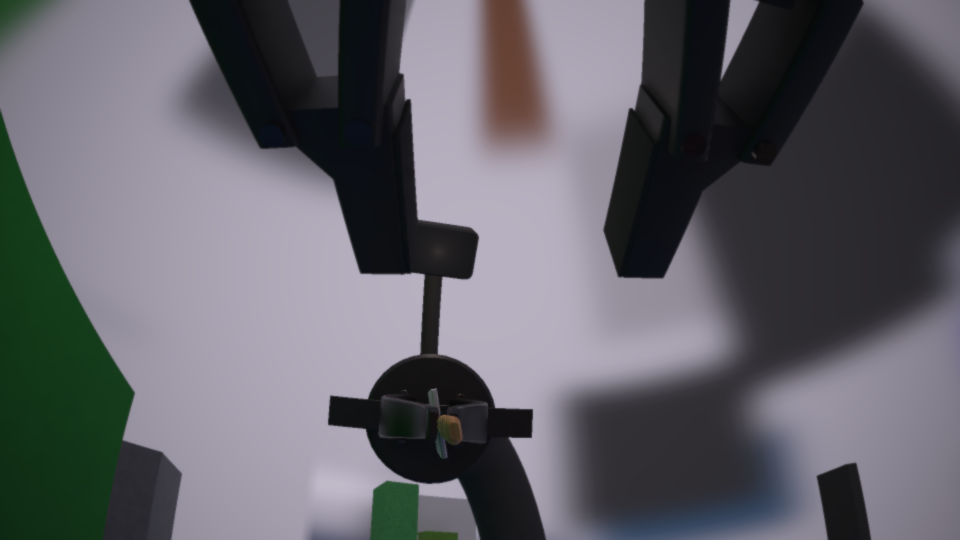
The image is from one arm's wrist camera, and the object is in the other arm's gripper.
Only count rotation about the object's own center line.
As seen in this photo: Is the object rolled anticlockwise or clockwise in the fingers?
anticlockwise
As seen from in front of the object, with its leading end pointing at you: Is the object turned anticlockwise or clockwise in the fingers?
anticlockwise
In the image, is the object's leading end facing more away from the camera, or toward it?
toward
